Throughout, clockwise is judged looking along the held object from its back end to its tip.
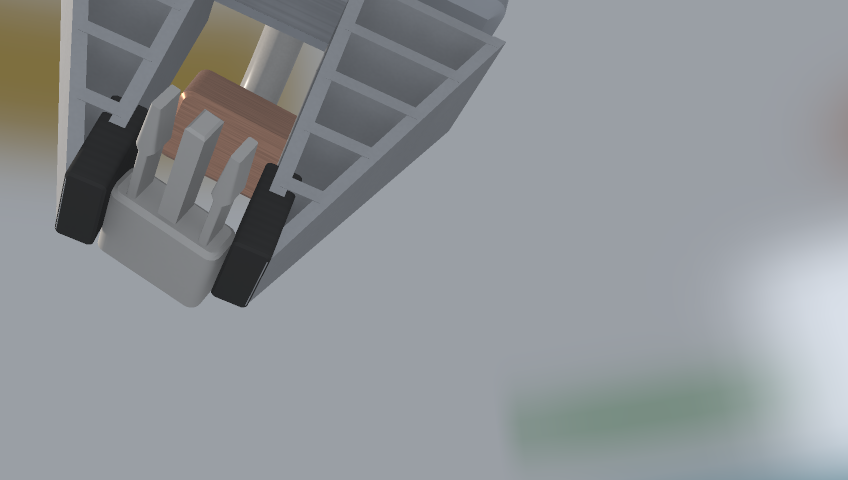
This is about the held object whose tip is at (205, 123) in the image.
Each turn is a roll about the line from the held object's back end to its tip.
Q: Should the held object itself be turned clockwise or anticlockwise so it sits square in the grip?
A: Clockwise
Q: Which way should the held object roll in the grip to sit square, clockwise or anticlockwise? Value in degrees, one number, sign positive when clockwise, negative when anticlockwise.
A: 14
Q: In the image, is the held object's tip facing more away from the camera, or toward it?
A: Toward
